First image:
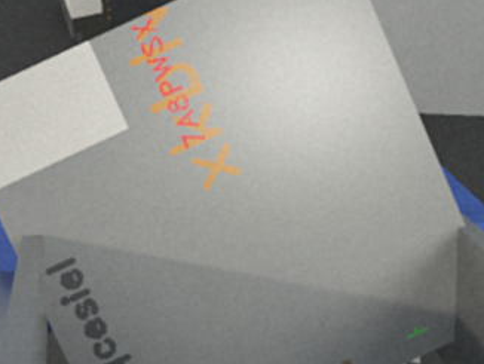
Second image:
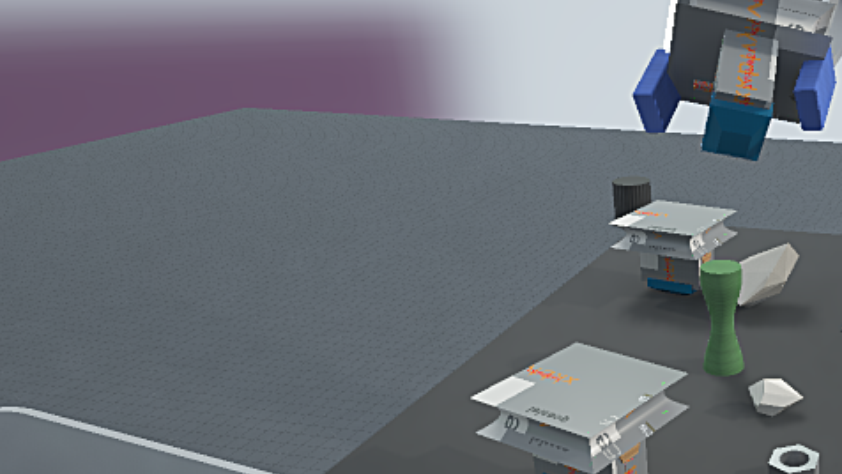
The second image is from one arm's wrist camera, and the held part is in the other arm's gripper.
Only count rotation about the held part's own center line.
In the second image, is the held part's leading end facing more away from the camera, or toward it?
Toward
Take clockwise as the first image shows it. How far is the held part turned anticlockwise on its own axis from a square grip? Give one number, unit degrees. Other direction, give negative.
25
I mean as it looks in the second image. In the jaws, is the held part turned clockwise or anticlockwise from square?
Clockwise
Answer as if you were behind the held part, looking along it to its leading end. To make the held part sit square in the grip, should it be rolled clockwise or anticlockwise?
Clockwise
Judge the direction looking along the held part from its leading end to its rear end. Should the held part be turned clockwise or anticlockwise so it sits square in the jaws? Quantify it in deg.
Anticlockwise, 25°
